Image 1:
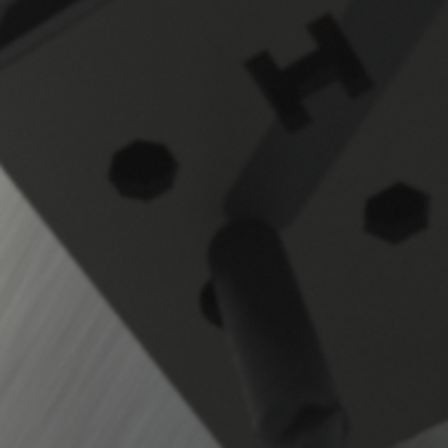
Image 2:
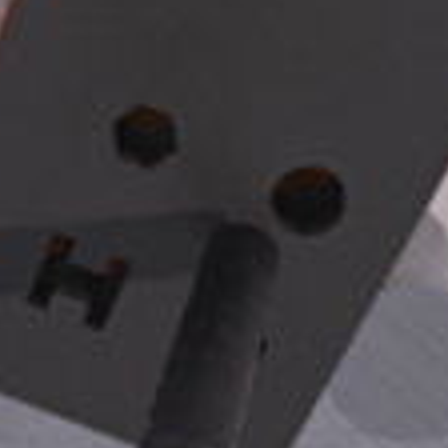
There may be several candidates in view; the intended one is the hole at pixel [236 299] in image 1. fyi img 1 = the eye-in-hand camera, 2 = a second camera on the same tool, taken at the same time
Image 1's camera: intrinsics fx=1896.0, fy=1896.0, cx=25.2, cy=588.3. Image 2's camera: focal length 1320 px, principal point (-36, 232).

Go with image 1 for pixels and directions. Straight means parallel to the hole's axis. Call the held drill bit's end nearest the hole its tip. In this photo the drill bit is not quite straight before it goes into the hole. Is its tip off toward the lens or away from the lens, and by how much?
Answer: Away from the lens, 10.2°

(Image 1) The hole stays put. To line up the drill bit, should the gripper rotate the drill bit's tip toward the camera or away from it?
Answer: Rotate the tip 10.2° toward the camera.

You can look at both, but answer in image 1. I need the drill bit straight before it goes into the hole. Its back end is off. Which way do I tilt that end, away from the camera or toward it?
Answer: Away from the camera.

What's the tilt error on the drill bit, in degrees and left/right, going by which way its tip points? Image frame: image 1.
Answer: 3.9° left

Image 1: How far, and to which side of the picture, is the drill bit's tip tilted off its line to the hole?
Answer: 3.9° to the left

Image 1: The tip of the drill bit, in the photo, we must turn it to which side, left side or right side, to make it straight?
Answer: right

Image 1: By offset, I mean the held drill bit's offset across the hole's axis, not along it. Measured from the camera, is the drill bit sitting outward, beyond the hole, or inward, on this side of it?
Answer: Inward

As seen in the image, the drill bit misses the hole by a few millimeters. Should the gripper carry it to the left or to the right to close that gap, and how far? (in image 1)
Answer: To the left, 1.7 mm

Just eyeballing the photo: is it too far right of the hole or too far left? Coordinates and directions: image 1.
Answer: It's too far right.
